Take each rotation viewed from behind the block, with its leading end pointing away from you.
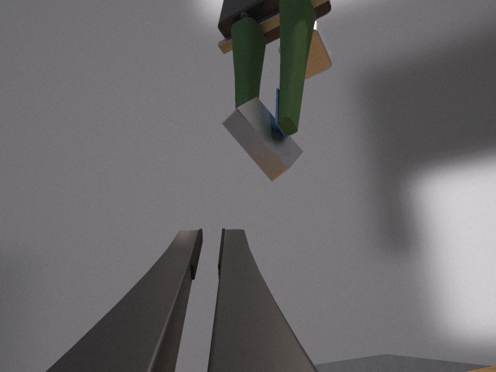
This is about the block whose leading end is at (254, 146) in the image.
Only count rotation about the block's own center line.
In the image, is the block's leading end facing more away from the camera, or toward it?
toward

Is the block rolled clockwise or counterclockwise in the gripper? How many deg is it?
clockwise, 19.1 degrees

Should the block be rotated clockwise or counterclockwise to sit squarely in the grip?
counterclockwise
